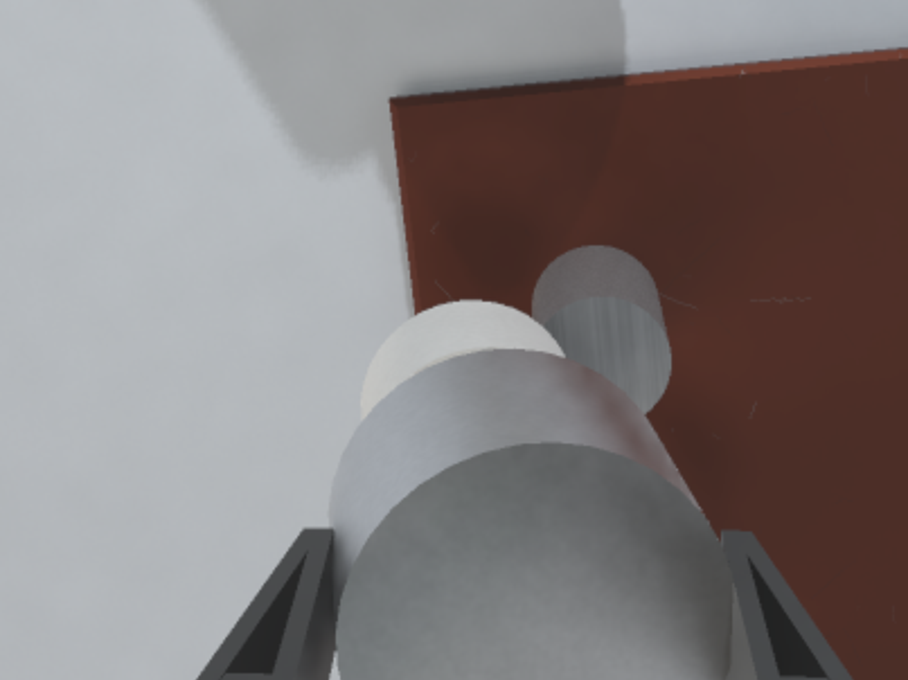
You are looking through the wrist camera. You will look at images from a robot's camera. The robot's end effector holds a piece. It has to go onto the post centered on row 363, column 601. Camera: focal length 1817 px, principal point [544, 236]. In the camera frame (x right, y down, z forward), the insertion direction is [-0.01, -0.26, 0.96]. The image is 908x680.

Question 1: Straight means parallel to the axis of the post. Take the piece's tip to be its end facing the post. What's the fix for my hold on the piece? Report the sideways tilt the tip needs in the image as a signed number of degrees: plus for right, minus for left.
7.6°
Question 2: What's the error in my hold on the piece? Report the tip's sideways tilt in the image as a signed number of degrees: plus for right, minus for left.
-7.6°
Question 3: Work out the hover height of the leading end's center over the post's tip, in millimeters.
7.1
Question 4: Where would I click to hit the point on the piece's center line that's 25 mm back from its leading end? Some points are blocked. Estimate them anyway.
[492, 481]
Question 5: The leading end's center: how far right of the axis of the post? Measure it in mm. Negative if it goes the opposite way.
-15.6
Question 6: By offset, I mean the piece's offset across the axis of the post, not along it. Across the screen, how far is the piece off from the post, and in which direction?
15.6 mm to the left
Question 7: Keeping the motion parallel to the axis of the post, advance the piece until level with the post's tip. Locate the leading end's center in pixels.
[470, 382]
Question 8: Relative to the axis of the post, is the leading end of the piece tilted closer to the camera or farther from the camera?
Farther
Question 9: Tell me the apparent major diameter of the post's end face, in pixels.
140
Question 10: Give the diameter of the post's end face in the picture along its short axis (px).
131
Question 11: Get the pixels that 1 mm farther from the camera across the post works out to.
7.9
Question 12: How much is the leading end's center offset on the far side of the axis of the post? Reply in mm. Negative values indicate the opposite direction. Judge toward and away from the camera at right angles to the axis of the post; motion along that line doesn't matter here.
+2.3
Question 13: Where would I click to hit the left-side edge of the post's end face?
[531, 363]
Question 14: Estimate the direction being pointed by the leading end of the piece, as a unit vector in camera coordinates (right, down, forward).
[-0.14, -0.23, 0.96]
